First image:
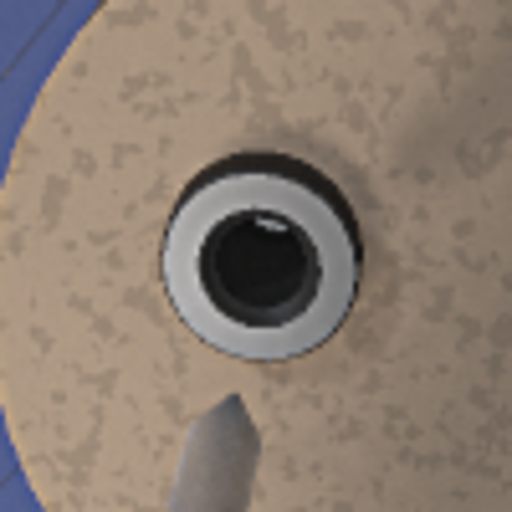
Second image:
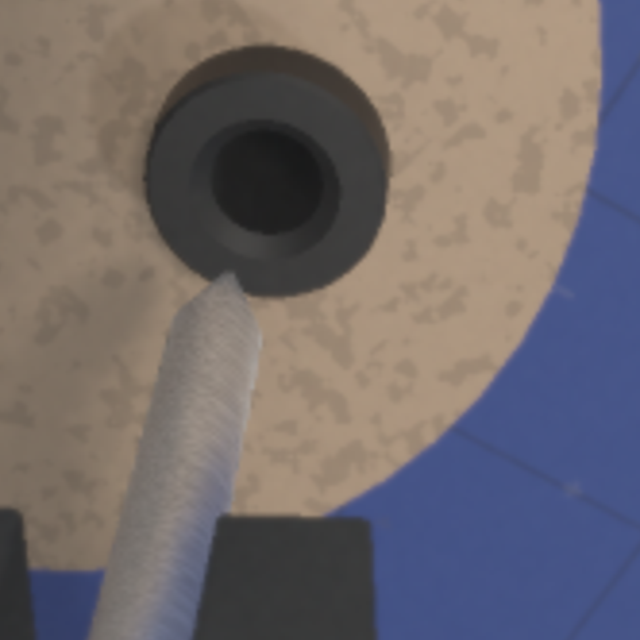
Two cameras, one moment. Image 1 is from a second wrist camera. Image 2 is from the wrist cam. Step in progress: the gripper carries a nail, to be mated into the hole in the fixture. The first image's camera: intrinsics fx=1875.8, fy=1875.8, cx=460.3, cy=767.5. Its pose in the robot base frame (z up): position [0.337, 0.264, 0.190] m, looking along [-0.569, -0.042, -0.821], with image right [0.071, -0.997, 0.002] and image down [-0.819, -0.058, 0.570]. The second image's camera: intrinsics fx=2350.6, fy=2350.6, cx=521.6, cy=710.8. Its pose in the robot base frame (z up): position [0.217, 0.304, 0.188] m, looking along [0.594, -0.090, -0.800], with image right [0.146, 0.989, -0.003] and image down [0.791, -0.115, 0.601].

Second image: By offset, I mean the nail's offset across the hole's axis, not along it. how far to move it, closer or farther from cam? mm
farther, 3 mm

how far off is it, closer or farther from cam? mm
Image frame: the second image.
closer, 3 mm

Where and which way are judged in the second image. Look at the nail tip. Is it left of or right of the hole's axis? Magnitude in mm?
Left, 1 mm

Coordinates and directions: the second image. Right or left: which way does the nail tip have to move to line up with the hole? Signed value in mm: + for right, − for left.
1

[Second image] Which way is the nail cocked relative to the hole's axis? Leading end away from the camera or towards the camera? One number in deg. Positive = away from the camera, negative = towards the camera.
1

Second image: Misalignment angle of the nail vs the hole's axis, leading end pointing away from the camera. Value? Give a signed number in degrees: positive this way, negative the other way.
1
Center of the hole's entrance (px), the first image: x=259, y=269
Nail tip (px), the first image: x=235, y=397
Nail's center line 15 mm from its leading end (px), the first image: x=212, y=488
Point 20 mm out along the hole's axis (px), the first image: x=236, y=365
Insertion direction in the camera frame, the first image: [0.00, -0.57, 0.82]
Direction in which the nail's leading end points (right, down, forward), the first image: [0.01, -0.58, 0.81]
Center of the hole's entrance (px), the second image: x=265, y=190
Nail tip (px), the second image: x=229, y=277
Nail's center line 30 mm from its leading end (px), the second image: x=170, y=538
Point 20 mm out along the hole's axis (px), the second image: x=235, y=329
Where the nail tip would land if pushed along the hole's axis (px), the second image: x=258, y=149
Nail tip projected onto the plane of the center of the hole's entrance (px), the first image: x=257, y=304
